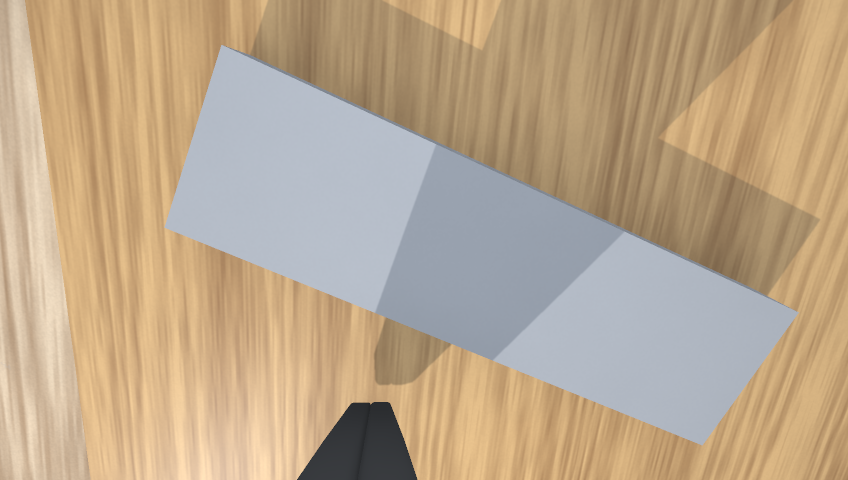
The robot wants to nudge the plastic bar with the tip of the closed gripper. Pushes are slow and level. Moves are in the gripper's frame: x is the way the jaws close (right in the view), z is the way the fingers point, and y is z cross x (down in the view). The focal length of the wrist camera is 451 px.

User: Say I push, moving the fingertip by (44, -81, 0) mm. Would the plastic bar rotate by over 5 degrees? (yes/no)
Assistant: yes
